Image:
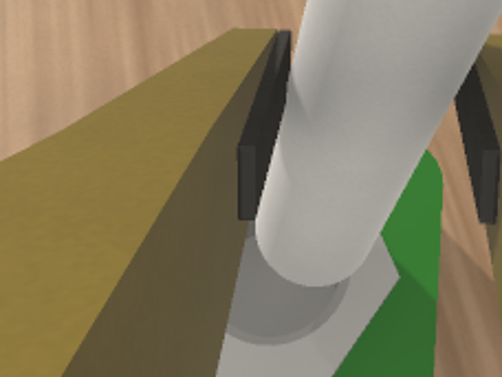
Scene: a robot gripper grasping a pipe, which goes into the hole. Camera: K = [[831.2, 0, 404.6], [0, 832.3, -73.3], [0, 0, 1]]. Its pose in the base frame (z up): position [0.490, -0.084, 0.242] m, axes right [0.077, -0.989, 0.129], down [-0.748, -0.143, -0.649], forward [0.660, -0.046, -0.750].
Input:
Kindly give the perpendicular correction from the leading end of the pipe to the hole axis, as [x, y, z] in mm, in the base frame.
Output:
[-4.0, 7.2, 0.0]

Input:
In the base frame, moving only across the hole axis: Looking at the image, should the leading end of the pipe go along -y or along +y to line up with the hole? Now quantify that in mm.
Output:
+y, 7 mm

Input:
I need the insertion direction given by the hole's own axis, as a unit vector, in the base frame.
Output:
[0.00, 0.00, -1.00]

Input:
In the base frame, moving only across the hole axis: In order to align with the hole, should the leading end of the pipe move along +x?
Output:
no

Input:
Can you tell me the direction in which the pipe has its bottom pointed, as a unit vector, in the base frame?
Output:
[0.00, 0.09, -1.00]

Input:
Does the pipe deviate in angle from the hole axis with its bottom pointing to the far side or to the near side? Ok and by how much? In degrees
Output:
0°

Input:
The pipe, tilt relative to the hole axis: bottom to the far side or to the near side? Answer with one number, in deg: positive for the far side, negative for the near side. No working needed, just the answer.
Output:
0

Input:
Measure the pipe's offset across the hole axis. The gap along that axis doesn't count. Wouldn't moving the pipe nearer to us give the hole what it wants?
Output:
Yes

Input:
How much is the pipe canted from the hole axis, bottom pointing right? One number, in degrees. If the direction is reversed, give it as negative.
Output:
-5

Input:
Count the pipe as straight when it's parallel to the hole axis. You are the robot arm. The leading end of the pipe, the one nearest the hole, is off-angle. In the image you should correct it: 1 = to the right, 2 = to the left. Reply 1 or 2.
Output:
1
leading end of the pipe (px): (315, 224)
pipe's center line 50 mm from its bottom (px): (362, 101)
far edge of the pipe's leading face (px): (319, 167)
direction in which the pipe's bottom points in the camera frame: [-0.22, 0.63, 0.74]
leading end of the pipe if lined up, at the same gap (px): (274, 240)
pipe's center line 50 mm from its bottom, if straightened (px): (331, 97)
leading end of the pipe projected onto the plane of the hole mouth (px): (312, 245)
